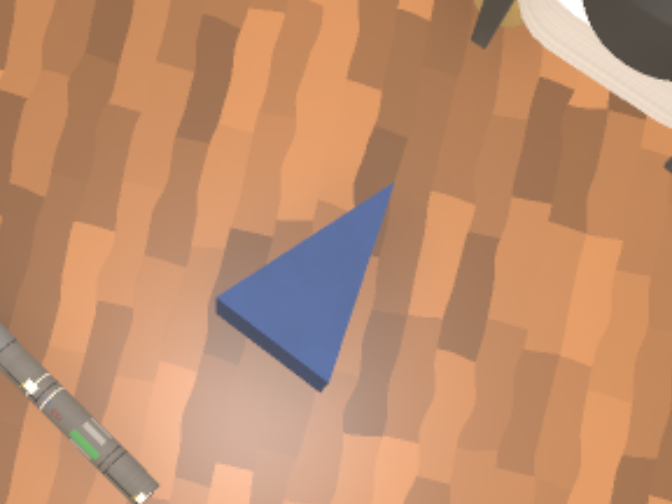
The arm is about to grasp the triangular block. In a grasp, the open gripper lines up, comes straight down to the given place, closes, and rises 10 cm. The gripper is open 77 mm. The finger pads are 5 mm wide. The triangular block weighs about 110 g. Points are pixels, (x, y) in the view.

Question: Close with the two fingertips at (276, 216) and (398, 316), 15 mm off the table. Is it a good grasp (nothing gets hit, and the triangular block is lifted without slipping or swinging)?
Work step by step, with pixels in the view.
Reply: Way in: clear.
The fingers overlap it by 25 mm from their tips.
Width at the pads: 29 mm
Once gripped, the pads press on it about 20° from head-on.
Weight: about 110 g
Center of mass: (309, 295), 21 mm horizontally from the middle of where it's gripped
The pads can hold that.
Answer: Yes
